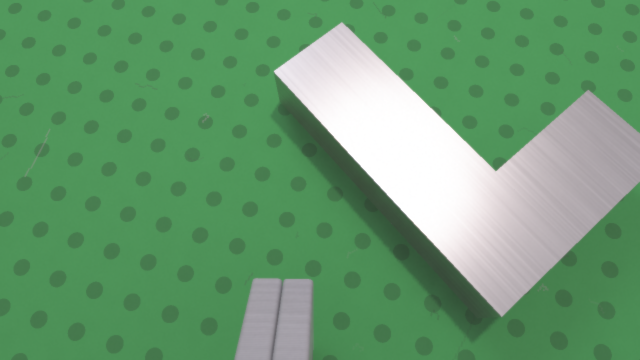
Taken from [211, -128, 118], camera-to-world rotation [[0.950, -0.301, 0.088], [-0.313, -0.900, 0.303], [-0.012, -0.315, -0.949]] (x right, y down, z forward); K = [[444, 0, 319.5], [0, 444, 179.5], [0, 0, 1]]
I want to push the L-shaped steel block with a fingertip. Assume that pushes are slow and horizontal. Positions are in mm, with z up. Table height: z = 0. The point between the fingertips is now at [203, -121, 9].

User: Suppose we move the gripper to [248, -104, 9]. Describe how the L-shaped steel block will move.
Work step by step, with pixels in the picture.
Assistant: The push goes from [284, 310] to [432, 187].
In the picture, it goes mostly right.
The center of mass is at [453, 167].
The push's line passes through the center of mass.
Pushing right, through the center of mass, slides it with almost no turn.
Answer: It slides along with almost no turn.

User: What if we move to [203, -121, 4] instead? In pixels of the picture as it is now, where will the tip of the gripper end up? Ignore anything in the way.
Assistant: [286, 310]

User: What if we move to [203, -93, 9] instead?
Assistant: [252, 199]

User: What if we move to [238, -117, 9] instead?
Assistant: [414, 248]
